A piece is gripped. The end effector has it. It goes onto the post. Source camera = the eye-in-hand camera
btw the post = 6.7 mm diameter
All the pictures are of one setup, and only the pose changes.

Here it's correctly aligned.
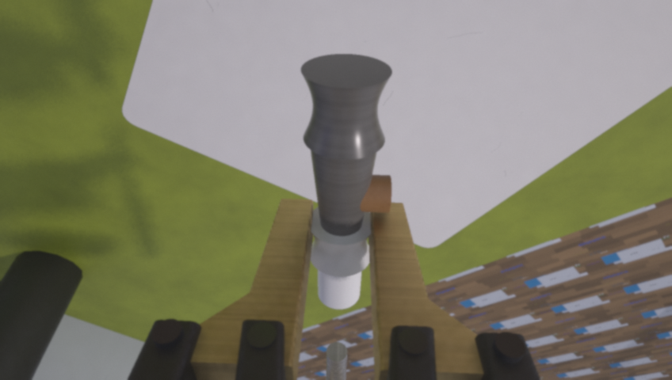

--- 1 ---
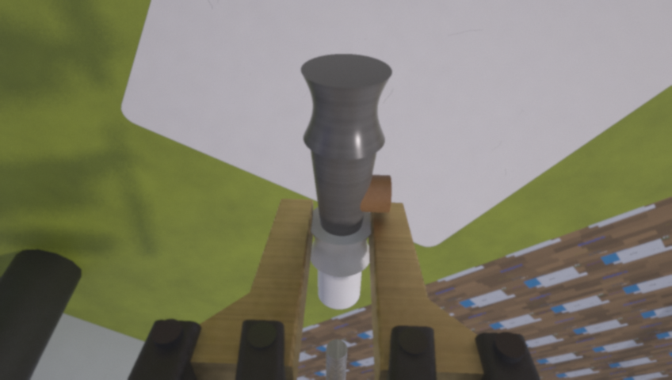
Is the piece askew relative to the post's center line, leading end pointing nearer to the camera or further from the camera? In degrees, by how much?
0°
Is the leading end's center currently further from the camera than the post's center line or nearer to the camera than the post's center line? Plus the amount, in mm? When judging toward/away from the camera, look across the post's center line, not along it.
0.0 mm
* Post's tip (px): (336, 348)

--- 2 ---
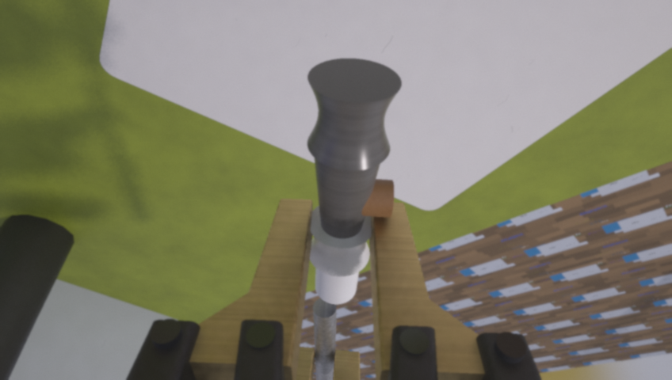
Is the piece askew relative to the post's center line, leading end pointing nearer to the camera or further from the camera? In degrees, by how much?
Further, 1°
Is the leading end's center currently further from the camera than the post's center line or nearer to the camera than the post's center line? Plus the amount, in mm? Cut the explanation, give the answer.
Further, 2.4 mm
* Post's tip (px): (324, 307)
